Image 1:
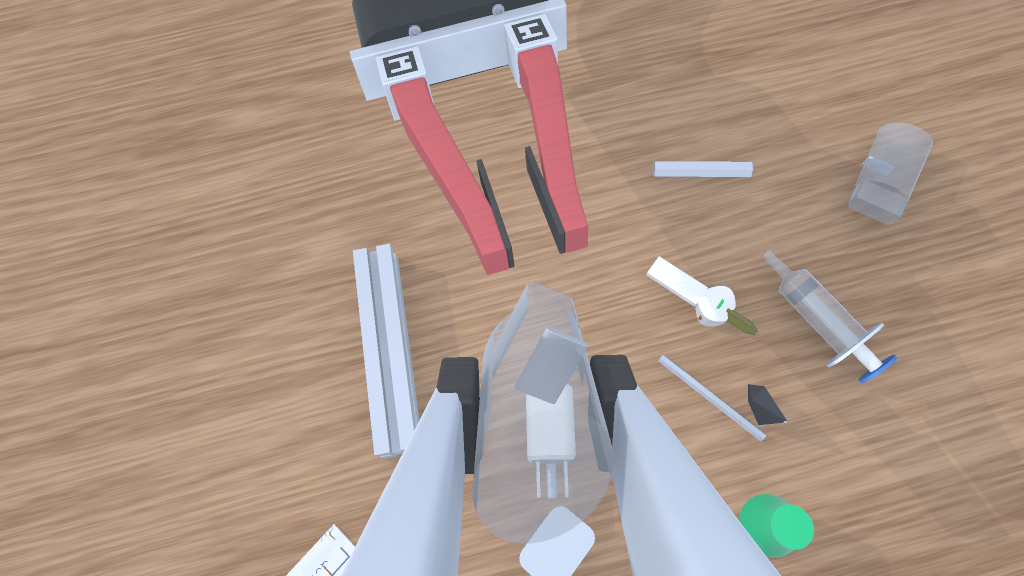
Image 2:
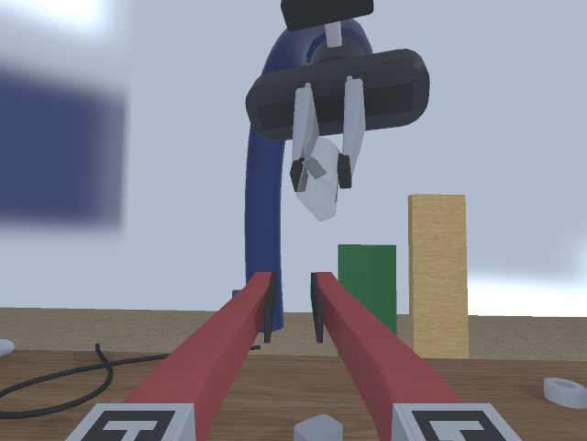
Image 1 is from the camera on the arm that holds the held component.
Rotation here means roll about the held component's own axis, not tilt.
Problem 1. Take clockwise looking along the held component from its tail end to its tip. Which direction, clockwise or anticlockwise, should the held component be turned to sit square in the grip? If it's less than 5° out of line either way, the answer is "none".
anticlockwise
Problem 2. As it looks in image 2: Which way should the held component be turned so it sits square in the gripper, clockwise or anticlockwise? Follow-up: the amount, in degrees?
26° clockwise
